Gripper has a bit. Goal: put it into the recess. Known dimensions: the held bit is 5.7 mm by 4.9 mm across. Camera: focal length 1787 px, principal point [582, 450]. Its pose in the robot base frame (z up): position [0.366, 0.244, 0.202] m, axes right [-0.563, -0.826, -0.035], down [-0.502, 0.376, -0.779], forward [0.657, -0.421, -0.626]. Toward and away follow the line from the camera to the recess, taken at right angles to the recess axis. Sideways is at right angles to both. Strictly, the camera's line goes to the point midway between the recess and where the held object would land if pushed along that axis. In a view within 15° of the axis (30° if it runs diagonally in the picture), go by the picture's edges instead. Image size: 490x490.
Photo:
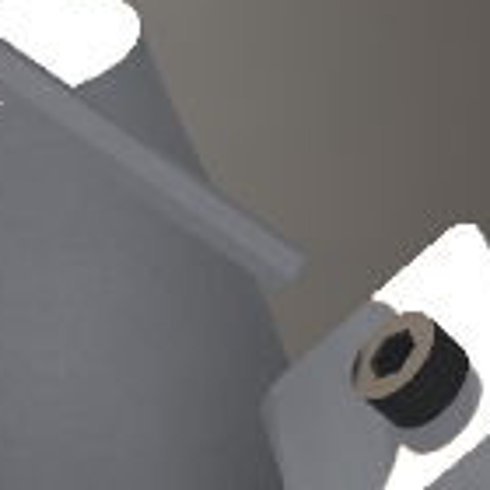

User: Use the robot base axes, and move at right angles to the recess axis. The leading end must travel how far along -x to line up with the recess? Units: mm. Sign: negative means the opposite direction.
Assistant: -2
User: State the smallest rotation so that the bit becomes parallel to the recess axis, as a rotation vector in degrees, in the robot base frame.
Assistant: [6, -2, 0]
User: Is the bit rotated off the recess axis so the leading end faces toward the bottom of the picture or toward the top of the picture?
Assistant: Up
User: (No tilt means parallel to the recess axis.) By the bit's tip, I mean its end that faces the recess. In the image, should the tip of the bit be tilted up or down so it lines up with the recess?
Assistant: down
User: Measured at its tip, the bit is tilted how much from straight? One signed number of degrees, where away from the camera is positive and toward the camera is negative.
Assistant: -2°
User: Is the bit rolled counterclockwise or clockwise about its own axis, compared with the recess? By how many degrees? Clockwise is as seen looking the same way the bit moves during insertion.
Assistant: Unclear from this view: probably between 6 deg clockwise and 26 deg counterclockwise. A closer look or another angle would help.
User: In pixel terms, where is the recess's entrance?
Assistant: [392, 354]
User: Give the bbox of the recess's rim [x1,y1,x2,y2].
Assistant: [372, 332, 412, 375]
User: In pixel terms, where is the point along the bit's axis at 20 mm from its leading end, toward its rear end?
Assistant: [151, 173]
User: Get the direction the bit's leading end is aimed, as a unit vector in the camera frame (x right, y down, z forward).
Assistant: [0.65, 0.45, 0.61]
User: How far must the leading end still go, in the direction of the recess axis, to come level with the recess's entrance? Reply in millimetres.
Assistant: 19 mm
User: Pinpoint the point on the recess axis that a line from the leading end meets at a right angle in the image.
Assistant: [286, 263]
